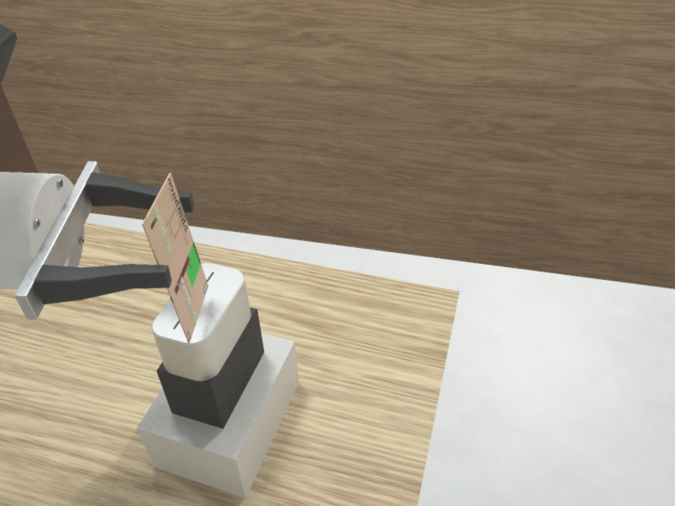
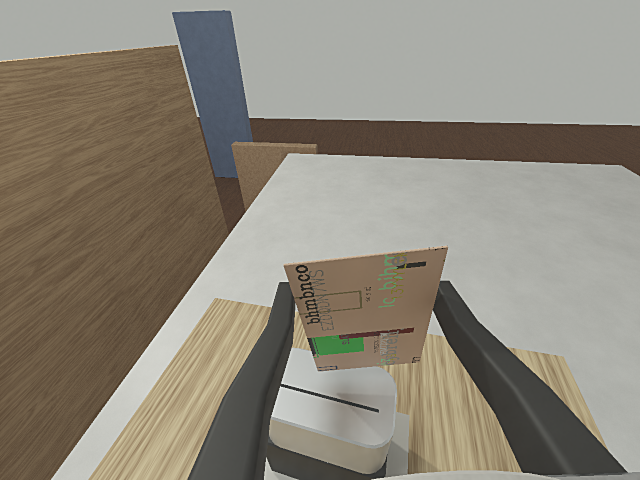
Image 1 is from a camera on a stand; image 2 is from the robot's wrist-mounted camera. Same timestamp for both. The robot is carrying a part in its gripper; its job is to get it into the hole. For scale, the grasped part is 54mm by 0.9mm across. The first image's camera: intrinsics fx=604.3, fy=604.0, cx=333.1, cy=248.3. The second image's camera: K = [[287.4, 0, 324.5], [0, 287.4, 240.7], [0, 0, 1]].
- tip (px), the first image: (199, 313)
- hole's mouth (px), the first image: (194, 299)
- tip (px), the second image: (368, 366)
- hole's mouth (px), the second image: (326, 397)
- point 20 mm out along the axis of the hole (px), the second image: (325, 377)
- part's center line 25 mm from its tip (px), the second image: (367, 344)
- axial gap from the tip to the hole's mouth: 11.3 mm
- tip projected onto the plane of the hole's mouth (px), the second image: (366, 377)
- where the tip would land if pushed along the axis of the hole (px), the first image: (202, 325)
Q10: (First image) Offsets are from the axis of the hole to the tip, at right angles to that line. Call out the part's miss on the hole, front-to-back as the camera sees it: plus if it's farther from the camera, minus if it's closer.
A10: -24.7 mm
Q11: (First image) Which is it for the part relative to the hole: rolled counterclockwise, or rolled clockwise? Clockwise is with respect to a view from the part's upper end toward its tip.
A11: counterclockwise
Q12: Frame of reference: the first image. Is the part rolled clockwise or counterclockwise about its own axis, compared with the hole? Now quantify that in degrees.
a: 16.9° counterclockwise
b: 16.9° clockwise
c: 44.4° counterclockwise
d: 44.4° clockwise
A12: a
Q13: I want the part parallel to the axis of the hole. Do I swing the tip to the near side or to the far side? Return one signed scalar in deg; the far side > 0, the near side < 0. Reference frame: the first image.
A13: 7.8
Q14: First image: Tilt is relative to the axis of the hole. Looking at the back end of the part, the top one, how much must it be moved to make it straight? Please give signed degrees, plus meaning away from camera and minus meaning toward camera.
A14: -7.8°
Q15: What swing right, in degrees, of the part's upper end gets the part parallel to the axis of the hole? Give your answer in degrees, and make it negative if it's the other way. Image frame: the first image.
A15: 3.9
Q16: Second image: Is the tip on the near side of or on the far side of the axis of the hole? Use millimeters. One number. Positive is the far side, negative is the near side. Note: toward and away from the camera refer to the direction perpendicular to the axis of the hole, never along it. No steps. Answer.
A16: 12.9
